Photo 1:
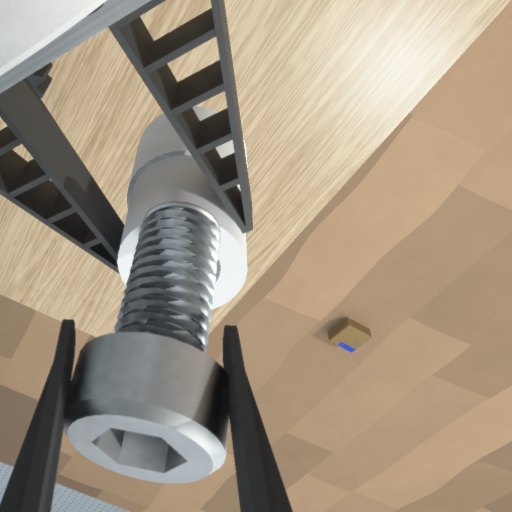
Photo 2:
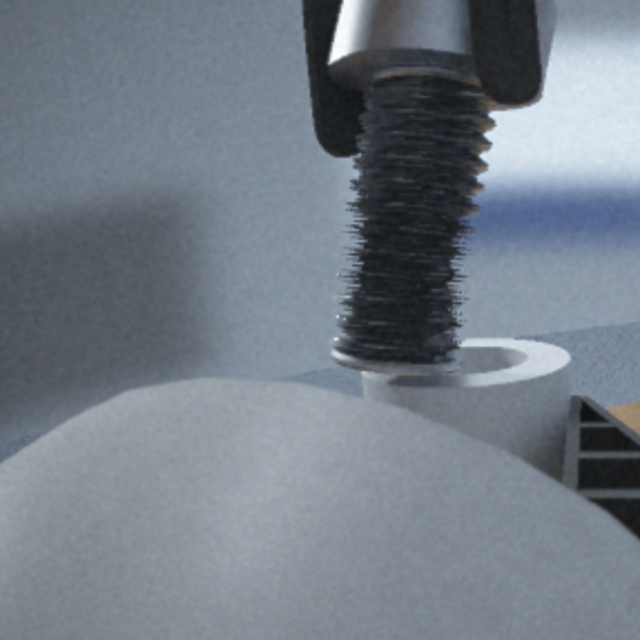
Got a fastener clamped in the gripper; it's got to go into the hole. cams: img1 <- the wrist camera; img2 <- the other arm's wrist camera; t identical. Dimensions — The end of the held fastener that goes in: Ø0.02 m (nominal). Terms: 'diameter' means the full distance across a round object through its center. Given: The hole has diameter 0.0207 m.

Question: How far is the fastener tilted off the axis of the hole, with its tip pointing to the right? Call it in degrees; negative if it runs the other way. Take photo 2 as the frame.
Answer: -10

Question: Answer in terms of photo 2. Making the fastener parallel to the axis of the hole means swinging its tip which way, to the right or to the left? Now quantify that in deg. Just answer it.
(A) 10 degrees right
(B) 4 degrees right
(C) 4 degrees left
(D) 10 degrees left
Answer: A

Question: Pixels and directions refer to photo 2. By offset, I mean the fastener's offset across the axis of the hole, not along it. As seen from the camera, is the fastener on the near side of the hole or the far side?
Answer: near

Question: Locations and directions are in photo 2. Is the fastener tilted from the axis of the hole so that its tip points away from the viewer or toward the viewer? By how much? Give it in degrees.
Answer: 4 degrees toward

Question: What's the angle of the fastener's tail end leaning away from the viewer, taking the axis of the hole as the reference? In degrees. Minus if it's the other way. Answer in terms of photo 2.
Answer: 4

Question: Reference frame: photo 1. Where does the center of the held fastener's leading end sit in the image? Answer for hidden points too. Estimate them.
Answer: (181, 227)

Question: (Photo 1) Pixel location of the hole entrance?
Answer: (181, 267)

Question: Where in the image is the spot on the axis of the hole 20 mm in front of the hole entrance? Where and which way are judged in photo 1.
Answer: (176, 322)

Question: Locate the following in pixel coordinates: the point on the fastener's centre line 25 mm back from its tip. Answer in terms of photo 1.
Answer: (165, 309)

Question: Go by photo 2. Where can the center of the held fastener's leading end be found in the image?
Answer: (395, 363)

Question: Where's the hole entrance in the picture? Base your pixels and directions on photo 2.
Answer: (465, 359)

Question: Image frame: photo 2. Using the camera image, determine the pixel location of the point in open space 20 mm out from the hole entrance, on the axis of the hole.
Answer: (460, 237)

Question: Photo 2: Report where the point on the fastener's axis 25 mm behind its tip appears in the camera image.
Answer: (416, 191)

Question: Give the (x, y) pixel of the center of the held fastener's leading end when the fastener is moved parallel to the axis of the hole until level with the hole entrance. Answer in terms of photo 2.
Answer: (396, 381)

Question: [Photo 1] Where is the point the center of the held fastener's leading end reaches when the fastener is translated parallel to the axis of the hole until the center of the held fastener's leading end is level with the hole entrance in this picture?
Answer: (182, 220)
